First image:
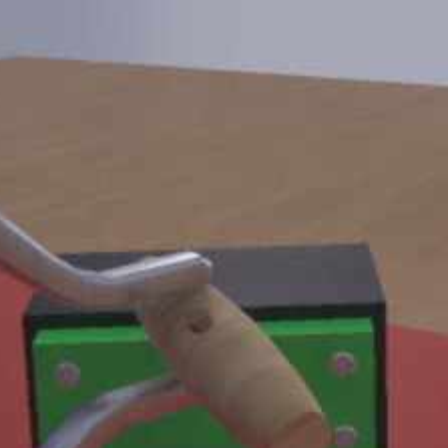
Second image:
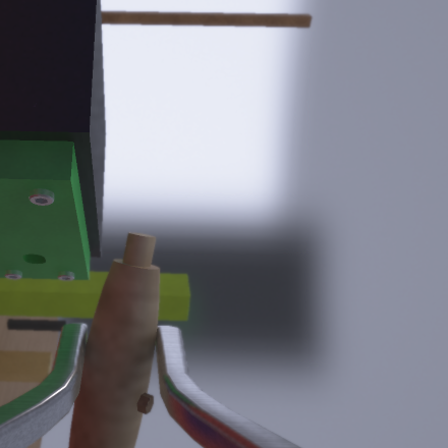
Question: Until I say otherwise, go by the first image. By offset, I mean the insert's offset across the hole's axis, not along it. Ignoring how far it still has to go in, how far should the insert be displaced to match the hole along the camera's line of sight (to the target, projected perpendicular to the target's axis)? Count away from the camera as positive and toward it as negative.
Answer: +21.6 mm
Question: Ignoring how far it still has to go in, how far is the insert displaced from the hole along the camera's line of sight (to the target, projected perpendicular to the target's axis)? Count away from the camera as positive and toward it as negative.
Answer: -21.6 mm
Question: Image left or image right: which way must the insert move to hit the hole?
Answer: Image right
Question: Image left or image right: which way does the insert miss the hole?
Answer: Image left
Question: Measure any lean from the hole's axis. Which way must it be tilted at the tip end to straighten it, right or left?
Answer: right
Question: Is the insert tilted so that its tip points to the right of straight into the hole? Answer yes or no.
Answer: no
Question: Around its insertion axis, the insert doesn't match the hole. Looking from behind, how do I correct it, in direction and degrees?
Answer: Clockwise by 25°
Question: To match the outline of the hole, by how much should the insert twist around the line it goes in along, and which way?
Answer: Clockwise, 25°.
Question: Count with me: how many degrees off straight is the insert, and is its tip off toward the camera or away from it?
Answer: 7 degrees, toward the camera.
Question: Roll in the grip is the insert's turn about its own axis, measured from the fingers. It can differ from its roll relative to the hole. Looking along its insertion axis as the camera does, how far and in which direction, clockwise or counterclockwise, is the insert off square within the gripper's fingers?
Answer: It's 27° counterclockwise off square in the fingers.
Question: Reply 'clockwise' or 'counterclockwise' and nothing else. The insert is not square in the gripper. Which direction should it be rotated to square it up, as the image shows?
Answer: clockwise
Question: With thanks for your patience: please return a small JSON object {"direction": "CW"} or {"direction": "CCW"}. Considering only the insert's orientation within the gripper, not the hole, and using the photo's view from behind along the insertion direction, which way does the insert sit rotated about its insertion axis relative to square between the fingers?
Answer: {"direction": "CCW"}
